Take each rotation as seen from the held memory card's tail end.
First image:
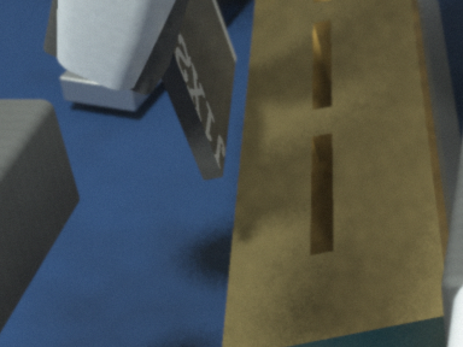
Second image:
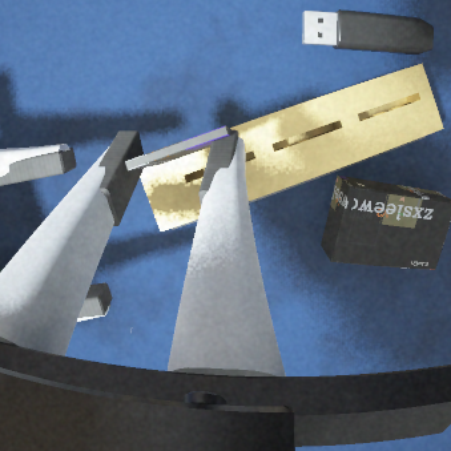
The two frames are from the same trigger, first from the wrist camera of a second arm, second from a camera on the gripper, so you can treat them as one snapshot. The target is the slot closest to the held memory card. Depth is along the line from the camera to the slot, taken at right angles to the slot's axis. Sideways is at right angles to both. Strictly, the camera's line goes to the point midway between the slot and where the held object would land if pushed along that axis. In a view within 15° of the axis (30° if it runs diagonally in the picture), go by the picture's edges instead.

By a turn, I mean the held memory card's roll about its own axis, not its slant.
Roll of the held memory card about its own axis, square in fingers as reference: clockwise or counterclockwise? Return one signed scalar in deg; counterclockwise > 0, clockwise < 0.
19
